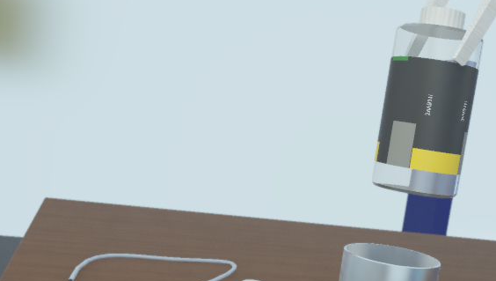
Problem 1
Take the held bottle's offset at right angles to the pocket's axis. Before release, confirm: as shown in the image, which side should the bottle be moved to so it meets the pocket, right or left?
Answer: Left

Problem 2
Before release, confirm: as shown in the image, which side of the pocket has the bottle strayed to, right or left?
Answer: Right

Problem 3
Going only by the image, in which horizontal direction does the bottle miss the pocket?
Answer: Rightward

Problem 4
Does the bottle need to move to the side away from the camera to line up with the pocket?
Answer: No
